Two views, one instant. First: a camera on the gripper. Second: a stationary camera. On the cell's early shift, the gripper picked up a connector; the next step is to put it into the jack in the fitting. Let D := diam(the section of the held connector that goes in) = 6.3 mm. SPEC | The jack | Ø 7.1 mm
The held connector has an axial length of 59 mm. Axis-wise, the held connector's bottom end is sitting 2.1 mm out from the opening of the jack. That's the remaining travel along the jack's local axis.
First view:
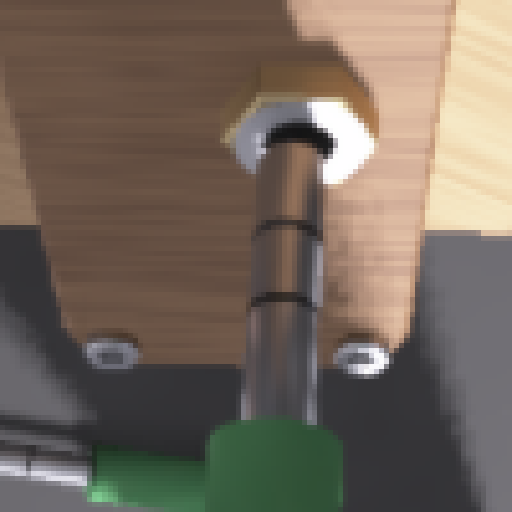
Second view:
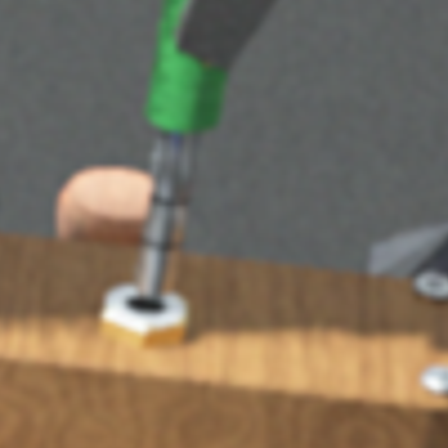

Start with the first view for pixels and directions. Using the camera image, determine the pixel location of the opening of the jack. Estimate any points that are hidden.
[300, 145]

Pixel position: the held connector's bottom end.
[291, 157]

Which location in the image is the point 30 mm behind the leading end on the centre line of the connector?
[276, 448]

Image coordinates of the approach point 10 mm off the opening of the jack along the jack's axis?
[299, 235]

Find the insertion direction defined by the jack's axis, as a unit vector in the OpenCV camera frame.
[0.01, -0.92, 0.38]

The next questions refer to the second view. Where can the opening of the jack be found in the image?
[145, 305]

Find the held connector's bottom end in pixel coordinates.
[153, 292]

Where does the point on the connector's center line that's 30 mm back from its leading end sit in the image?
[182, 116]

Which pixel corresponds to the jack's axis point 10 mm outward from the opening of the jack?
[155, 249]

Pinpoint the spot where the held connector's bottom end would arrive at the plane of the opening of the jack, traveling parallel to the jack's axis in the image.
[151, 304]

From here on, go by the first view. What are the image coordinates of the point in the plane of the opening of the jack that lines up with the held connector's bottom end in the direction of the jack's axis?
[292, 139]

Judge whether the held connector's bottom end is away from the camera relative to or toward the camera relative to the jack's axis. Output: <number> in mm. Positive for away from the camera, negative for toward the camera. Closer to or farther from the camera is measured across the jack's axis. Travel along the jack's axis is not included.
-0.9

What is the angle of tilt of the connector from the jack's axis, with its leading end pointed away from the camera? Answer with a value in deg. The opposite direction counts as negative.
0

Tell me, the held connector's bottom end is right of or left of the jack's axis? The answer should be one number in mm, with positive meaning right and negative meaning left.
-0.7
